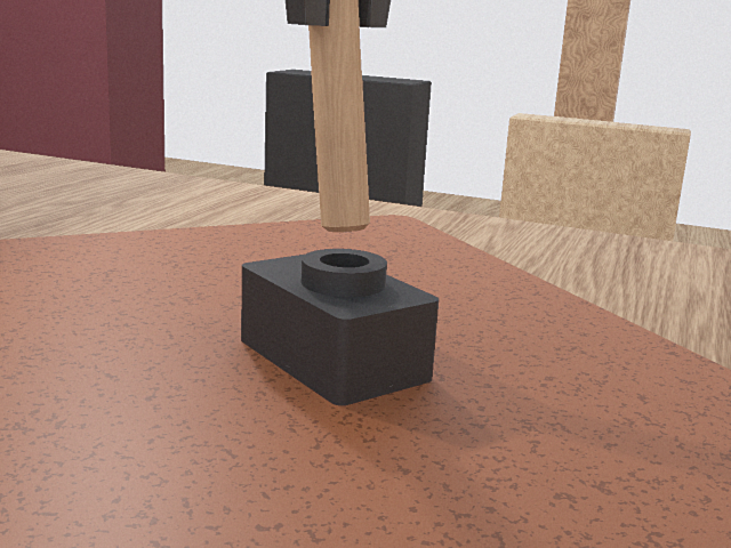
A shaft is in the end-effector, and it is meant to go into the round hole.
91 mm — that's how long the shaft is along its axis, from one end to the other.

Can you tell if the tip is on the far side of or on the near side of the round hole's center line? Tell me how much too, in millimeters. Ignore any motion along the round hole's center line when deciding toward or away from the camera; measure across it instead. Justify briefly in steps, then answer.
Tip at (345, 229), round hole at (344, 260)
Gap along the axis ≈ 10.9 mm
Pushed straight in, it lands at (344, 260)
Its miss has a component of 0.1 px to the near side
Scale that way ≈ 0.83 px/mm
Offset = 0.1 / 0.83 = 0.1 mm
=> 0.1 mm to the near side
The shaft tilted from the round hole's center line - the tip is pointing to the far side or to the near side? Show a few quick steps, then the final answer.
If it were straight, the shaft would be seen about 75° from end-on
It's seen about 83° from end-on
Its top leans 83 - 75 = 8° to the far side, so its tip points to the near side
=> Near side
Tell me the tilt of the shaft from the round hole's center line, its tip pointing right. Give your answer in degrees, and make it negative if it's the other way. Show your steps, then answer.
Tip at (345, 229)
50 mm back along its center line: (337, 80)
If it were straight, that would be at (353, 80)
The difference has a component of 16.4 px left
At about 3.05 px/mm, that's 16.4 / 3.05 = 5.4 mm
Its top leans asin(5.4 / 50) = 6° that way, so its tip points right
=> 6
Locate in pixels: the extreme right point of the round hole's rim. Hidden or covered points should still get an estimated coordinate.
(369, 261)
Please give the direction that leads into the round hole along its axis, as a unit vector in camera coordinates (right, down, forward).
[-0.05, 0.95, 0.30]
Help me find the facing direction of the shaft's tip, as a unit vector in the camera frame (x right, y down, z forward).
[0.06, 0.98, 0.17]
